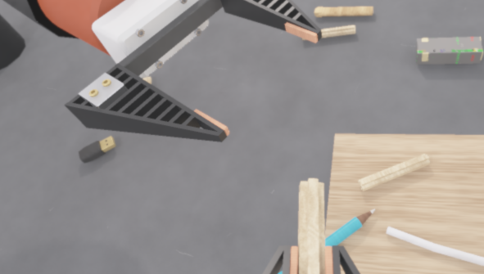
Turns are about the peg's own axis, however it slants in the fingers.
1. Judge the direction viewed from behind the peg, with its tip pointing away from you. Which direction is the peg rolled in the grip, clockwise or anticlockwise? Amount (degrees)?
clockwise, 10 deg
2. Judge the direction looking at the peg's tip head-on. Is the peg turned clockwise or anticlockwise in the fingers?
anticlockwise
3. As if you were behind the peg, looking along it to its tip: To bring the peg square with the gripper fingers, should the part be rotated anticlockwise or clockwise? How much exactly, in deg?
anticlockwise, 10 deg
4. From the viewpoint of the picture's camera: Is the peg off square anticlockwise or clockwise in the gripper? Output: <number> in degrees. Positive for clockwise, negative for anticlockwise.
10
